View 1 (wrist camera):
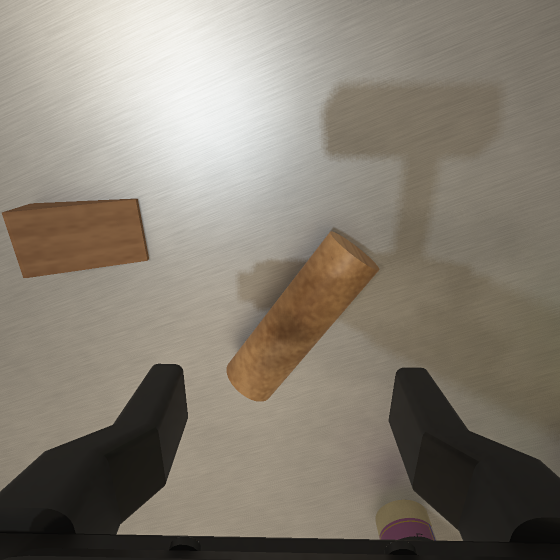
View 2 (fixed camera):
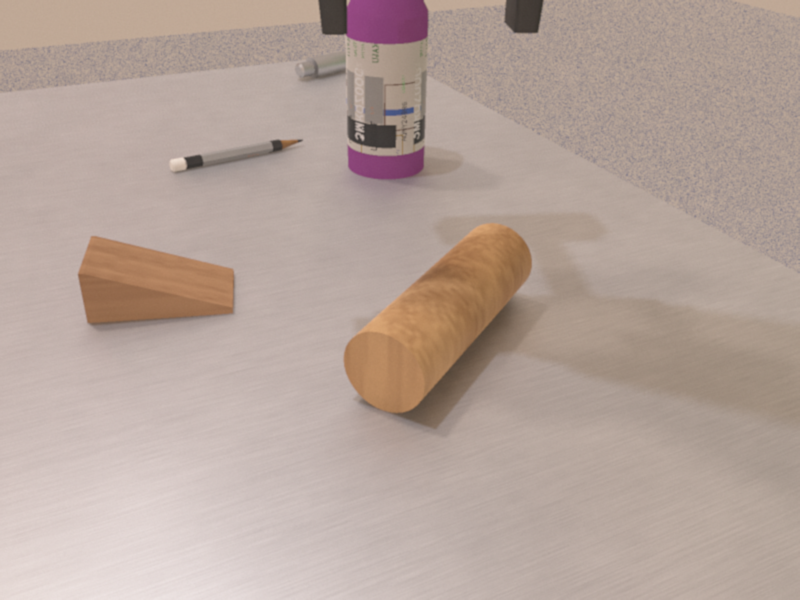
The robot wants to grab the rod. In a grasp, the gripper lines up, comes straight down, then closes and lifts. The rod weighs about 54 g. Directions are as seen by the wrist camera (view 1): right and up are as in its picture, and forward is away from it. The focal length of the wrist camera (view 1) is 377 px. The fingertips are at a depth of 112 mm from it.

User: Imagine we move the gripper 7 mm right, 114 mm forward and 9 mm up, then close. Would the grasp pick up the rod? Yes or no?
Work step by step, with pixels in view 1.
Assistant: Open fingertips: (245, 322) and (347, 323)
Their height above the table: 12 mm
Way in: clear.
The fingers overlap it by 21 mm from their tips.
Width at the pads: 50 mm
Once gripped, the pads press on it about 10° from head-on.
Weight: about 54 g
Center of mass: (298, 320), 5 mm horizontally from the middle of where it's gripped
The pads can hold that.
Answer: Yes
